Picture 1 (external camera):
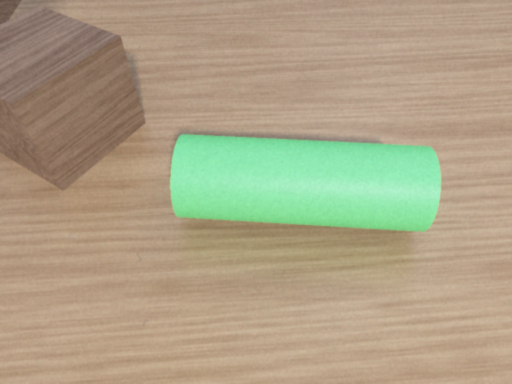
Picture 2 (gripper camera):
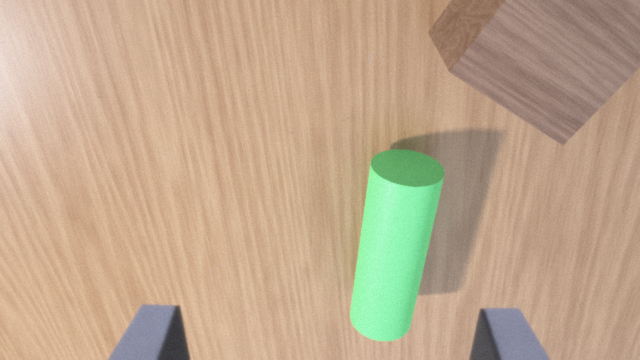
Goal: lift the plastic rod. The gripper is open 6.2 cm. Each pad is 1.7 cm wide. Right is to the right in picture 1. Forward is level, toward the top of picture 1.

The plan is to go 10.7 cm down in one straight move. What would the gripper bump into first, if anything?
Nothing
